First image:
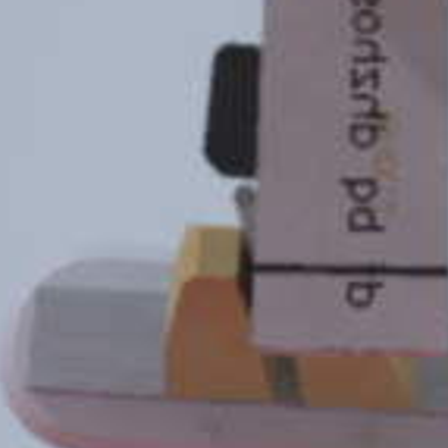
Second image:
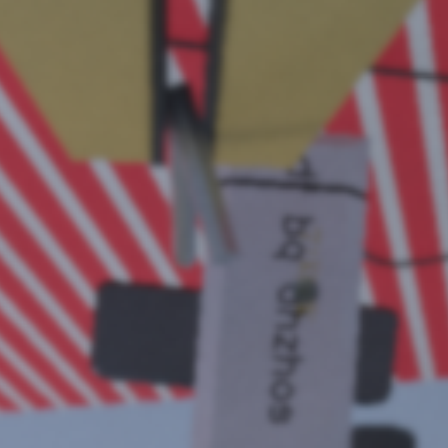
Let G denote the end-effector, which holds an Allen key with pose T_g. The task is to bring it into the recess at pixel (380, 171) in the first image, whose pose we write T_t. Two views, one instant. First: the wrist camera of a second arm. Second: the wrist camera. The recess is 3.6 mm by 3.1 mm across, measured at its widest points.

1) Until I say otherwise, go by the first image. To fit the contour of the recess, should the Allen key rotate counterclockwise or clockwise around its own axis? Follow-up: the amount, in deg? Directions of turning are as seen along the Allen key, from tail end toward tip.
Unclear from this view: probably between 40° clockwise and 12° clockwise. I'd look again from closer, or from another side.
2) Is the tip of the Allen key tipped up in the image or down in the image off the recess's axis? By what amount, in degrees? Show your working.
Tip at [245, 195]
20 mm back along its center line: [254, 227]
If it were straight, that would be at [256, 221]
The difference has a component of 5.9 px down in the image
At about 7.75 px/mm, that's 5.9 / 7.75 = 0.8 mm
Its tail end leans asin(0.8 / 20) = 2° that way, so its tip points up in the image
Answer: Up, 2°
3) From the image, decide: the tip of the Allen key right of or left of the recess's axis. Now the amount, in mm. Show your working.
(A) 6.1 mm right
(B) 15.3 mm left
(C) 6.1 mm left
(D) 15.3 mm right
Tip at [245, 195], recess at [380, 171]
Gap along the axis ≈ 0.2 mm
Pushed straight in, it lands at [245, 194]
Its miss has a component of 134.8 px left
Scale that way ≈ 8.83 px/mm
Offset = 134.8 / 8.83 = 15.3 mm
Answer: B
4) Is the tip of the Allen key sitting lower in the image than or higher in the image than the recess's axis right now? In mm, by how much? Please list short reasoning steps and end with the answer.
Tip at [245, 195], recess at [380, 171]
Gap along the axis ≈ 0.2 mm
Pushed straight in, it lands at [245, 194]
Its miss has a component of 23.8 px down in the image
Scale that way ≈ 8.68 px/mm
Offset = 23.8 / 8.68 = 2.7 mm
Answer: Lower, 2.7 mm
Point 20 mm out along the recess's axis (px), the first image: [376, 200]
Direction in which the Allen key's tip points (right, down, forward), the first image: [0.02, -0.21, -0.98]
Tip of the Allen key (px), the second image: [185, 257]
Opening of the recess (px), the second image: [305, 291]
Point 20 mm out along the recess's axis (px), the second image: [321, 243]
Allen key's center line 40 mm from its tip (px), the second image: [182, 124]
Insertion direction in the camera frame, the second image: [0.00, 0.07, 1.00]
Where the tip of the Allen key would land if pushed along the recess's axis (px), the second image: [185, 257]
